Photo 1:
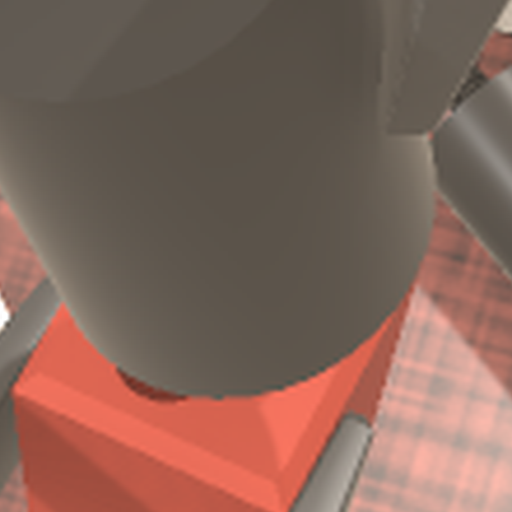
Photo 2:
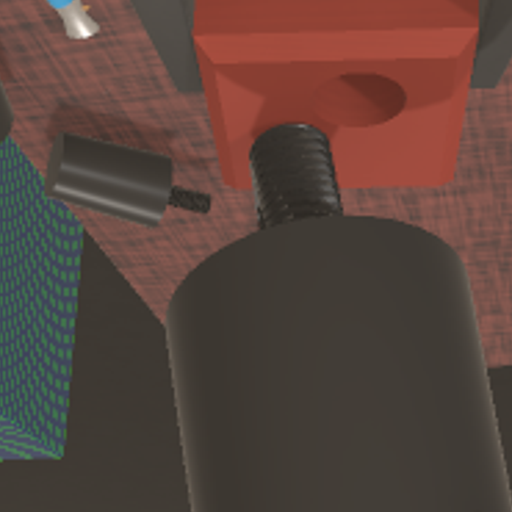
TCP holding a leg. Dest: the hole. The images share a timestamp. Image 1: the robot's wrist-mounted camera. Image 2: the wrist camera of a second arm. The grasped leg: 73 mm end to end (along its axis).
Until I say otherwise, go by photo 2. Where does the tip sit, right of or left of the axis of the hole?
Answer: Left
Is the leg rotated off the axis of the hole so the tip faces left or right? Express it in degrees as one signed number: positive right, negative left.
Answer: -9
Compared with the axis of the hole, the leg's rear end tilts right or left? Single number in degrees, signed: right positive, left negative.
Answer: 9
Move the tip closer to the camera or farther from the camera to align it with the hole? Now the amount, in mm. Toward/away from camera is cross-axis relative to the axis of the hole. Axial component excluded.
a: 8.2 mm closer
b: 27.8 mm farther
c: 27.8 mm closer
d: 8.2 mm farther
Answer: a
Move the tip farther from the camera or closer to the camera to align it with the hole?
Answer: Closer
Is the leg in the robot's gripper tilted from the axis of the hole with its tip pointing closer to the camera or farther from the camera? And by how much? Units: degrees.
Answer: 11° farther
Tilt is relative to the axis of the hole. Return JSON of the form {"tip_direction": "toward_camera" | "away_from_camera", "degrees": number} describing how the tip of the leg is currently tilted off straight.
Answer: {"tip_direction": "away_from_camera", "degrees": 11}
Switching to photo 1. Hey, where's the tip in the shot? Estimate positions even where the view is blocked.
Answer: [280, 313]
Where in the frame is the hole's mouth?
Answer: [167, 352]
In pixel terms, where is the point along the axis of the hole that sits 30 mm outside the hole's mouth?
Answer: [175, 188]
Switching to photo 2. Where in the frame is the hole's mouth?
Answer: [358, 101]
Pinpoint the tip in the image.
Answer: [289, 150]
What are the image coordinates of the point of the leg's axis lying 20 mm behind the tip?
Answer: [312, 286]
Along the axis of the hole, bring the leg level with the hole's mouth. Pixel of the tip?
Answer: [289, 141]
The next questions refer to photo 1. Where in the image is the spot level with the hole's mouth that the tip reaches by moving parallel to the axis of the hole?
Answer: [279, 319]
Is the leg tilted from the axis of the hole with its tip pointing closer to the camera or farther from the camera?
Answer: Farther
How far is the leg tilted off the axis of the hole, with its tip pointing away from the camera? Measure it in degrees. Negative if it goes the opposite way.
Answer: 7
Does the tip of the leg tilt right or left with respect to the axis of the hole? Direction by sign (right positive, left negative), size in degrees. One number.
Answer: 13
